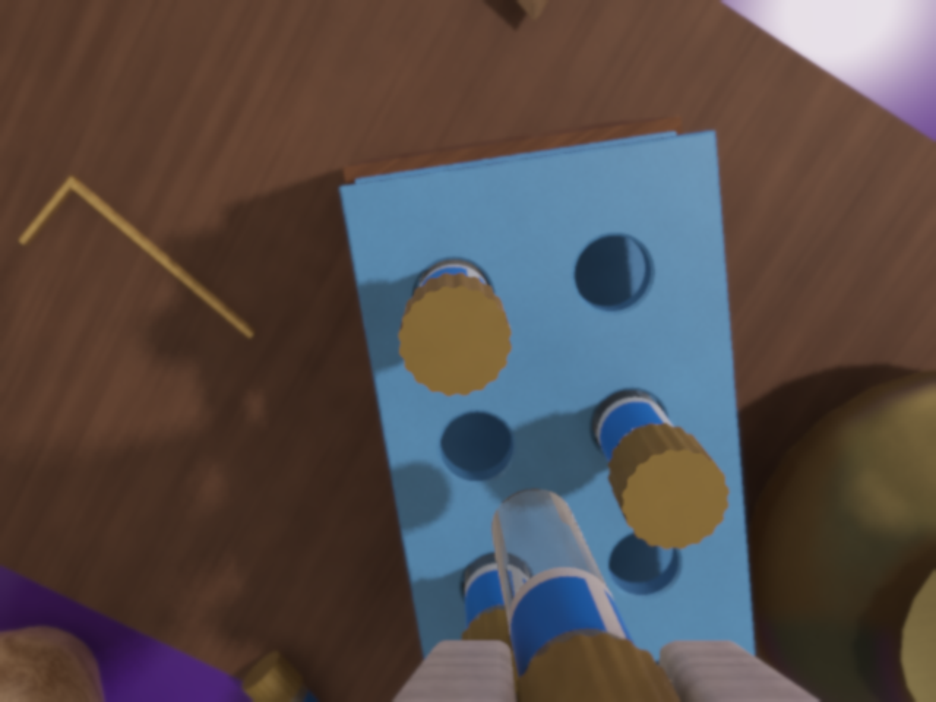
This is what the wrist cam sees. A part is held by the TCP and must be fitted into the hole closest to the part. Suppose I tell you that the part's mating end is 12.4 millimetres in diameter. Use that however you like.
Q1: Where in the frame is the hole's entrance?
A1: [476, 448]
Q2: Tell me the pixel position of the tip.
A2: [532, 526]
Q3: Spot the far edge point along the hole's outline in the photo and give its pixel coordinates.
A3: [482, 482]
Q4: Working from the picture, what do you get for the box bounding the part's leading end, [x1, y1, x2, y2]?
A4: [494, 490, 569, 562]
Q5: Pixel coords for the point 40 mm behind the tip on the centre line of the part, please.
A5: [578, 669]
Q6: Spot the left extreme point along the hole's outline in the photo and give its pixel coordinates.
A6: [440, 453]
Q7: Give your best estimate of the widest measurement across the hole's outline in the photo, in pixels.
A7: 74 px
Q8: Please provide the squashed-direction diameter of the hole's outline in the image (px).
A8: 69 px
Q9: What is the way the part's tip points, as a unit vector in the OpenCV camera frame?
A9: [-0.05, -0.17, 0.99]
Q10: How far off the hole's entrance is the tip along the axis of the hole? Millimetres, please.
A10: 30 mm
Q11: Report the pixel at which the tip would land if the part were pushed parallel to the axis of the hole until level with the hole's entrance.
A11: [516, 454]
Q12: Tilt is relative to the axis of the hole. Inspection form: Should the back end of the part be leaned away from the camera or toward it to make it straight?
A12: The back end should be leaned 4° away from the camera.
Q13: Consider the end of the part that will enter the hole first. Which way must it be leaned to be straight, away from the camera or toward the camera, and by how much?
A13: Toward the camera, 4°
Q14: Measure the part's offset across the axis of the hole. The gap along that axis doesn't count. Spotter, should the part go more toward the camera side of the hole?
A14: Yes
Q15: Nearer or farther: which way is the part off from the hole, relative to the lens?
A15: Farther
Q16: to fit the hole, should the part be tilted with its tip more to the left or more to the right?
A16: right
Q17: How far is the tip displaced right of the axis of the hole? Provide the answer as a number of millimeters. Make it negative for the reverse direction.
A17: +7
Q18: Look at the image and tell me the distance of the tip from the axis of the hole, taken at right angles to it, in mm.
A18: 7 mm
